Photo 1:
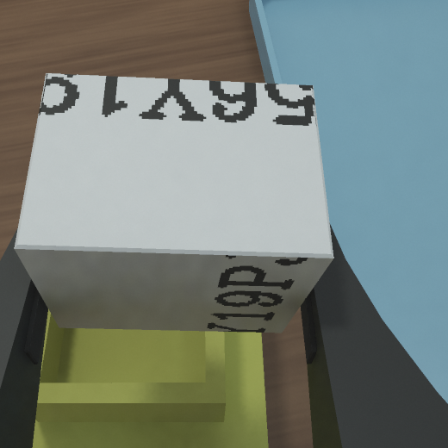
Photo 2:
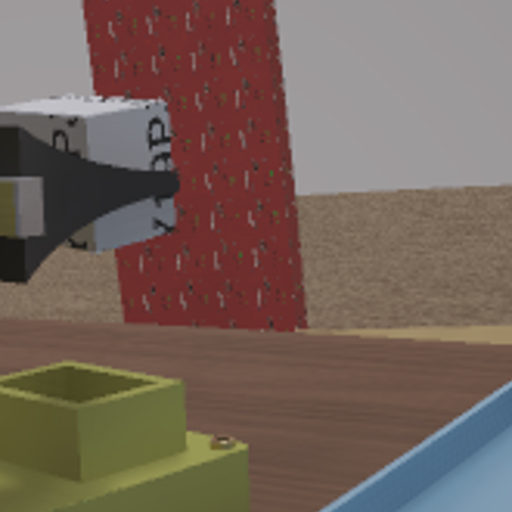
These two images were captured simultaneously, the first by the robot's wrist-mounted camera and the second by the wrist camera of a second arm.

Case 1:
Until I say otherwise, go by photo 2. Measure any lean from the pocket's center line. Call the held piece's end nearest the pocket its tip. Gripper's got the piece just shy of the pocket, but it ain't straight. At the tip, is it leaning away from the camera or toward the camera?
Away
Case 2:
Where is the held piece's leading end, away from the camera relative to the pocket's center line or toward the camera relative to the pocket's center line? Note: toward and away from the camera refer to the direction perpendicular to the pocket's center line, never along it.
toward
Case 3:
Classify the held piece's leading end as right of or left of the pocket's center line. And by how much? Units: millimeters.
right, 6 mm
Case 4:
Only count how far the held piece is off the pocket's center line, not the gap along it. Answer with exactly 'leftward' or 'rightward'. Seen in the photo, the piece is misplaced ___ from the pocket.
rightward
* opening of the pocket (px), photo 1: [126, 325]
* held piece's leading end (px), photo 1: [173, 258]
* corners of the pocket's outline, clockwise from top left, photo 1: [56, 275], [205, 274], [205, 382], [39, 382]
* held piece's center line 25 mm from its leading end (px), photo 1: [178, 176]
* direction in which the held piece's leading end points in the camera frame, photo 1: [-0.06, 0.48, 0.88]
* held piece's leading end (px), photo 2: [86, 233]
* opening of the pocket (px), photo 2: [72, 383]
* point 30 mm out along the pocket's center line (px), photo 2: [63, 257]
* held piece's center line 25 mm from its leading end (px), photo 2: [78, 123]
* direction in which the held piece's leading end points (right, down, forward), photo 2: [0.08, 0.93, 0.35]
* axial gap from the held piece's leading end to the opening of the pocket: 37 mm
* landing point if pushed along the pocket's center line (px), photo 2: [97, 392]
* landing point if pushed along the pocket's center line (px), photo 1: [183, 338]
